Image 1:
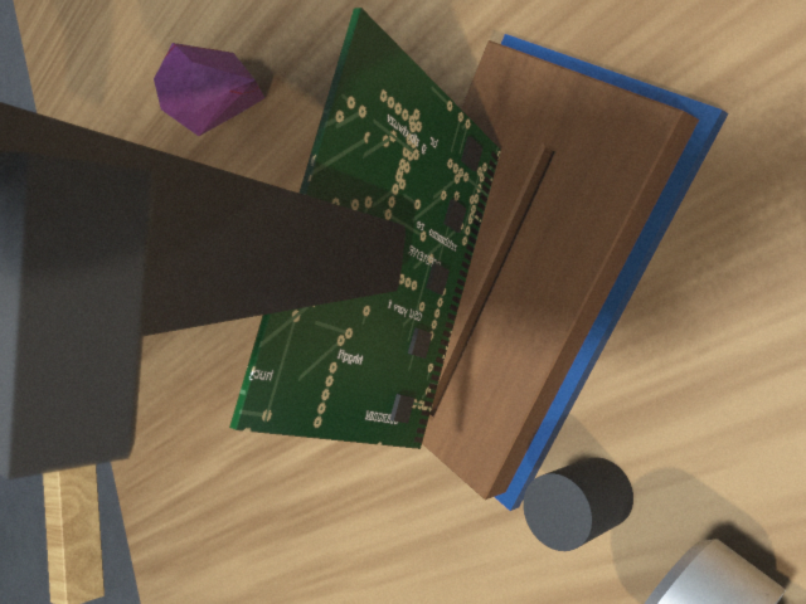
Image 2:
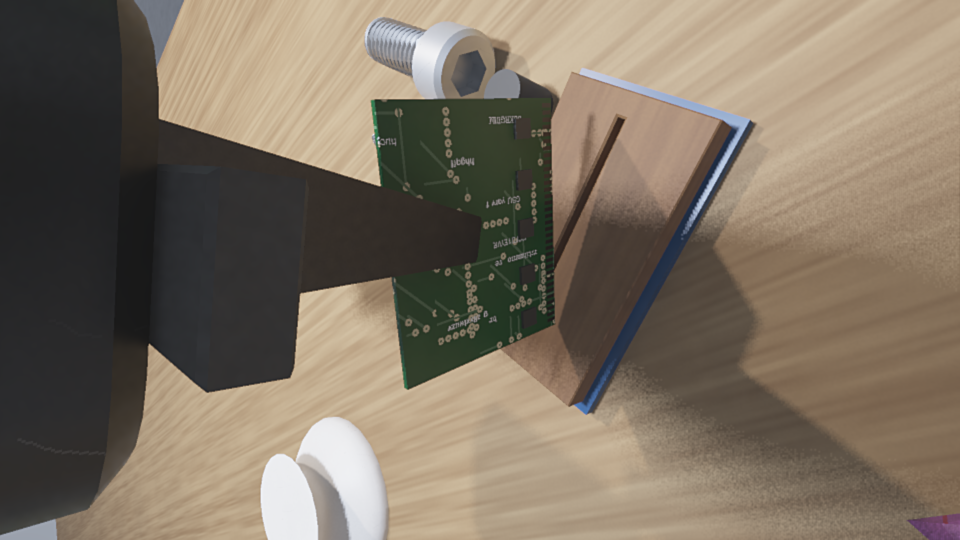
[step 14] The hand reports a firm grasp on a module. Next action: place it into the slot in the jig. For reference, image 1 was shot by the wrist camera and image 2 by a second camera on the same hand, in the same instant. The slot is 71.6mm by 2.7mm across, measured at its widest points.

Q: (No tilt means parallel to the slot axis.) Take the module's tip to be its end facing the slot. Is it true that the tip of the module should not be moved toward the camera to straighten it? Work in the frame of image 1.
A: No

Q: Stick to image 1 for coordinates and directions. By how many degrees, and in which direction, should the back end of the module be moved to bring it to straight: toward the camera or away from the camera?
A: 9°, away from the camera

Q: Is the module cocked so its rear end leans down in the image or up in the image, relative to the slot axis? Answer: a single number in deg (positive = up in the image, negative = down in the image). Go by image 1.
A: 13

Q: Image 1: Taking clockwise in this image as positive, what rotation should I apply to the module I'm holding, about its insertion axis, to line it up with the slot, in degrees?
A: +20°

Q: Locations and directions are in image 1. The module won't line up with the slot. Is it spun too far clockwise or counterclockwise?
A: It's spun 20° too far counterclockwise.
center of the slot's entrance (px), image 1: x=484, y=290
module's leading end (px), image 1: x=459, y=295
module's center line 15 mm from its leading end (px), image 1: x=426, y=279
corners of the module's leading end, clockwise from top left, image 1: x=493, y=155, x=499, y=156, x=422, y=443, x=416, y=440
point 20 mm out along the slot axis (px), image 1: x=431, y=289
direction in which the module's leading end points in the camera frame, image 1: [0.51, 0.23, 0.83]
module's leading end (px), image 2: x=551, y=218
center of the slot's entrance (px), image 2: x=570, y=224
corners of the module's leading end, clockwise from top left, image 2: x=547, y=103, x=551, y=102, x=555, y=320, x=551, y=319
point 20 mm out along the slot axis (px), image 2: x=535, y=219
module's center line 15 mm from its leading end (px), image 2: x=517, y=226
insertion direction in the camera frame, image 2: [0.66, 0.00, 0.75]
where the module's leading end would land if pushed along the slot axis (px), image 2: x=569, y=220
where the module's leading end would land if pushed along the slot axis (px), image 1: x=485, y=296
